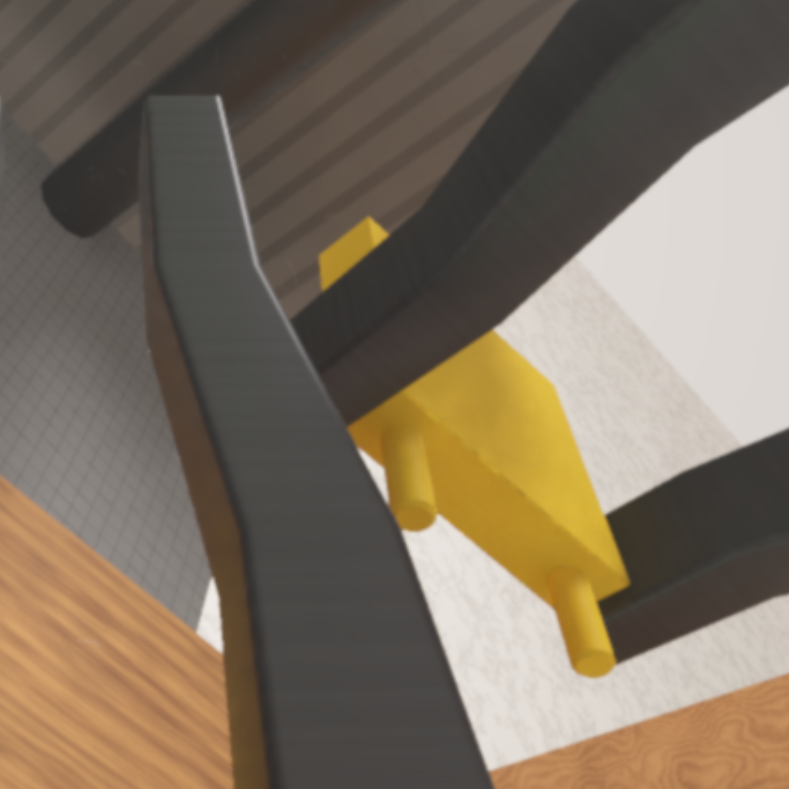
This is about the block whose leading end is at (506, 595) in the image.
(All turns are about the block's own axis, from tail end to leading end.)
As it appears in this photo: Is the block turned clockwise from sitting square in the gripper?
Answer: no
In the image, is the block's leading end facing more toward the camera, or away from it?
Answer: toward
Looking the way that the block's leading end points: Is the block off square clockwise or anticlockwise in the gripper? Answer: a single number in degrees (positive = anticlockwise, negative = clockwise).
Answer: -3
